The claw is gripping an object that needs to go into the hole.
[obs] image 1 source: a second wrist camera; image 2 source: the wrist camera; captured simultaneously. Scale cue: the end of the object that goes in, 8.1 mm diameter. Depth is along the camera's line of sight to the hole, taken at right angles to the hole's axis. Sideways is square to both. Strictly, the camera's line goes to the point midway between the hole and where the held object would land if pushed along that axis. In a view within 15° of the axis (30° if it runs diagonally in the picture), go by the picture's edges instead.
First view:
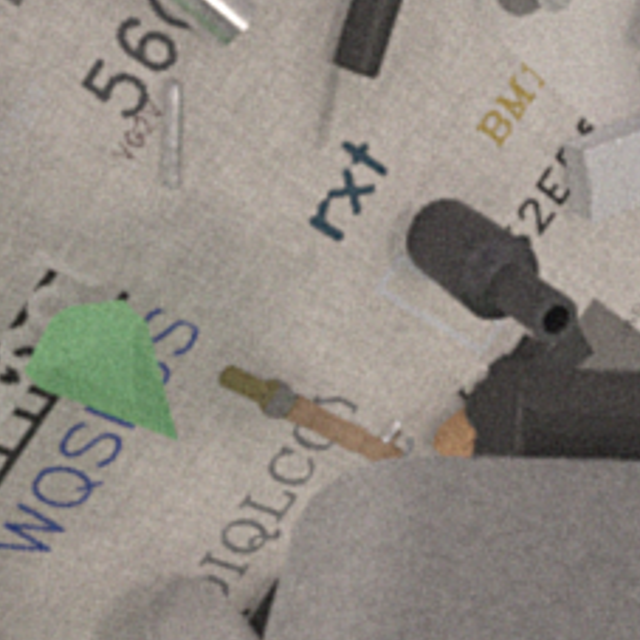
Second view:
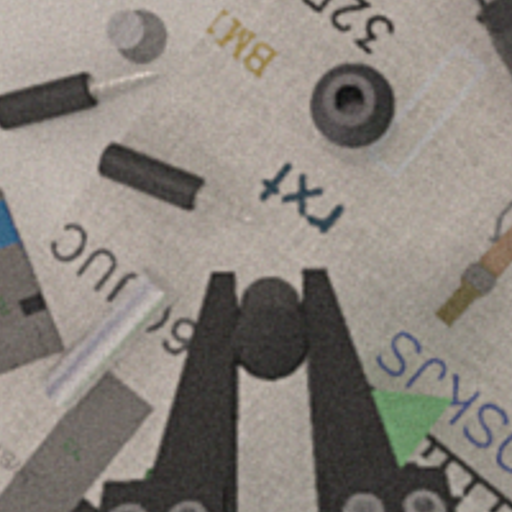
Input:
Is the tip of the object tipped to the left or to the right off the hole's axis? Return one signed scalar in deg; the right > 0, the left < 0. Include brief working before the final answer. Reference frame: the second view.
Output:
Tip at (270, 288)
50 mm back along its center line: (270, 330)
If it were straight, that would be at (236, 332)
The difference has a component of 33.3 px to the right
At about 5.27 px/mm, that's 33.3 / 5.27 = 6.3 mm
Its rear end leans asin(6.3 / 50) = 7° that way, so its tip points to the left
Answer: -7

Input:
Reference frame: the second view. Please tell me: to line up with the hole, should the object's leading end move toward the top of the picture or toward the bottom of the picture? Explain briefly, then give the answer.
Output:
Tip at (270, 288), hole at (349, 99)
Gap along the axis ≈ 29.2 mm
Pushed straight in, it lands at (283, 271)
Its miss has a component of 171.8 px toward the bottom of the picture
Scale that way ≈ 3.6 px/mm
Offset = 171.8 / 3.6 = 47.7 mm
Answer: up
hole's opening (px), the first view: (556, 319)
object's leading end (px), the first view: (438, 333)
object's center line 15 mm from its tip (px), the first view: (470, 370)
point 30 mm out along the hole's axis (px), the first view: (619, 365)
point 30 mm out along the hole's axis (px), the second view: (345, 92)
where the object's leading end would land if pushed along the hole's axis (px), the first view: (387, 285)
